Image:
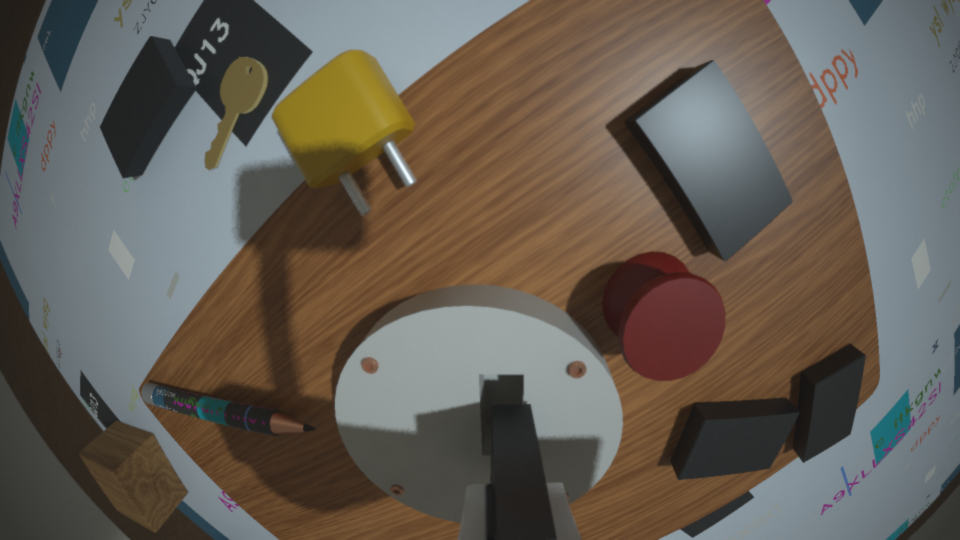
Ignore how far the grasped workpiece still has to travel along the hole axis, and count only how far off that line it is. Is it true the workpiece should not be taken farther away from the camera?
Yes

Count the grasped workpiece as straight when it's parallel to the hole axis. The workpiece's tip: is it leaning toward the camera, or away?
away

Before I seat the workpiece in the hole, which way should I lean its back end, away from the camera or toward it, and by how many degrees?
Away from the camera, by 2 degrees.

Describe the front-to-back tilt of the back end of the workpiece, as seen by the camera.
Leaning toward the camera

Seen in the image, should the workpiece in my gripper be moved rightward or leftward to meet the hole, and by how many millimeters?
Leftward, 3.3 mm

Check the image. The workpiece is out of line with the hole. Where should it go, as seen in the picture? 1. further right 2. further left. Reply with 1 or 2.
2

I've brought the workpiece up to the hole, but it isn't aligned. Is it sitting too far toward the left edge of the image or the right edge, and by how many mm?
The right edge, 3.3 mm

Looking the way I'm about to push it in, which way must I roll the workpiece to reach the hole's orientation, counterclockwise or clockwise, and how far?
Counterclockwise, 2°.

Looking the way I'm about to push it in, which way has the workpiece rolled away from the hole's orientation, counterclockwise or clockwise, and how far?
Clockwise, 2°.

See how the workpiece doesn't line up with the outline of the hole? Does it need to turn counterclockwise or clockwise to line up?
counterclockwise

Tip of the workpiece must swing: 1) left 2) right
2

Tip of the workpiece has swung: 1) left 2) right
1

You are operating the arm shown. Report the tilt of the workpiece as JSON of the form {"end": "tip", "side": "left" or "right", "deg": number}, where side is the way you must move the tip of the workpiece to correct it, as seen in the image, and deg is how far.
{"end": "tip", "side": "right", "deg": 5}
